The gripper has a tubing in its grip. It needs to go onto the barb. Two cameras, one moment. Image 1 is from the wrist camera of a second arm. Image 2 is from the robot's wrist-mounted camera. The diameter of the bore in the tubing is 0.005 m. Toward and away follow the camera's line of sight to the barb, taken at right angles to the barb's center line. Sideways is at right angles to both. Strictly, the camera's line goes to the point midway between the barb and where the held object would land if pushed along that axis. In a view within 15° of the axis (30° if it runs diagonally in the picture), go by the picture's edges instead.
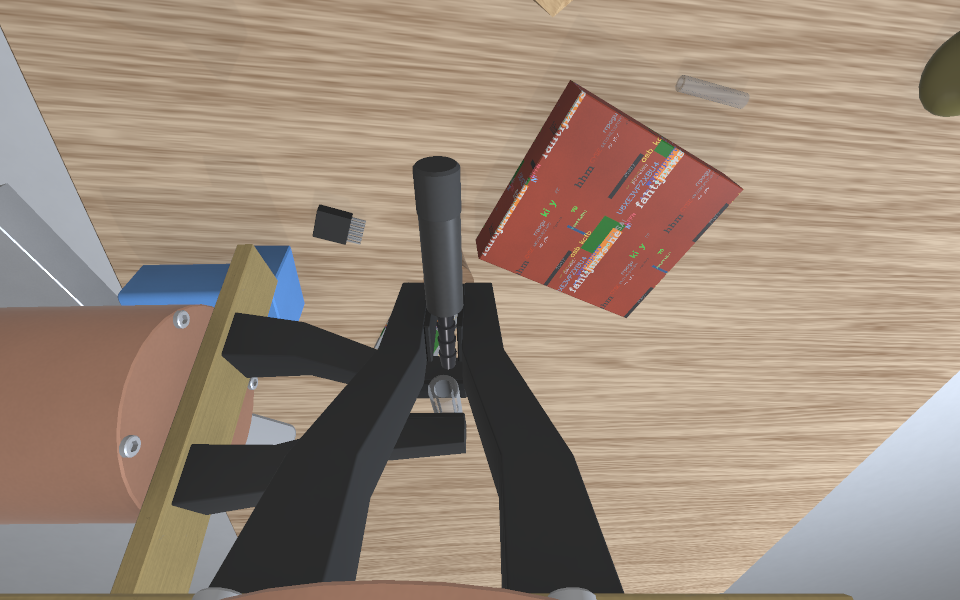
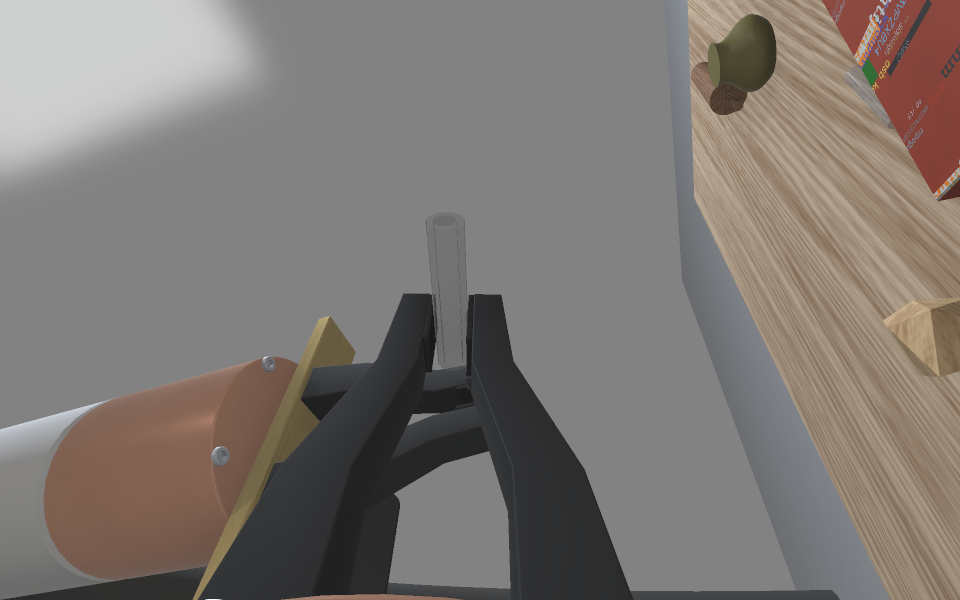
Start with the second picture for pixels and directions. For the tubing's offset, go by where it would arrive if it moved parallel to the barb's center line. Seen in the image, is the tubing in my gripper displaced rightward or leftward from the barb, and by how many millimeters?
Leftward, 2.2 mm

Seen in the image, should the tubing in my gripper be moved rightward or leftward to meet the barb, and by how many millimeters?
Rightward, 2.2 mm

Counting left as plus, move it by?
-2.2 mm

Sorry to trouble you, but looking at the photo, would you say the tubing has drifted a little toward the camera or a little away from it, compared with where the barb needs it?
toward

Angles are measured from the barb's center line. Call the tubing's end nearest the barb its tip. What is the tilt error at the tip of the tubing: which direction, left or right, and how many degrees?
Left, 17°
